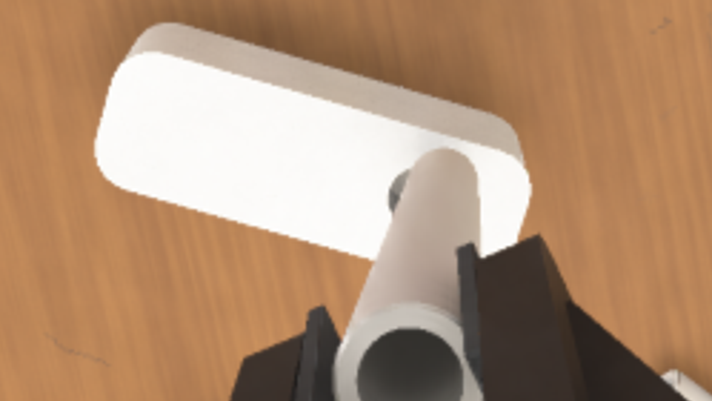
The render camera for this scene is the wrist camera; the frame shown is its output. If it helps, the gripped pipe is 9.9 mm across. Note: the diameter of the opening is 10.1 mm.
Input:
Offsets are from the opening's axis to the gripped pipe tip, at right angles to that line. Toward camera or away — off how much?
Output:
4.1 mm toward the camera.

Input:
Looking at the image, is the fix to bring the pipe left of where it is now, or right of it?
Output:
The fix is to bring it left.

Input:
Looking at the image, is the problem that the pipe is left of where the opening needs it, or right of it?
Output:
It's right of it.

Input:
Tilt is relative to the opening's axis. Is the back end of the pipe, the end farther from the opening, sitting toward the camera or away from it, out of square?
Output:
Toward the camera

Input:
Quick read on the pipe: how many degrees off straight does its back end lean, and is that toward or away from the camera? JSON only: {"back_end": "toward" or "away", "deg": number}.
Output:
{"back_end": "toward", "deg": 12}

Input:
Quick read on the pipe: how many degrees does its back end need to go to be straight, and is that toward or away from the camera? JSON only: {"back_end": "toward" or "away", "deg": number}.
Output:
{"back_end": "away", "deg": 12}

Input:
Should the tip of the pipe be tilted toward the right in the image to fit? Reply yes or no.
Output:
no

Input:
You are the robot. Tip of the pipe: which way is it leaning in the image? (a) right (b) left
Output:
a

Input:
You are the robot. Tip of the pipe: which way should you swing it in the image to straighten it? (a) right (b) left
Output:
b
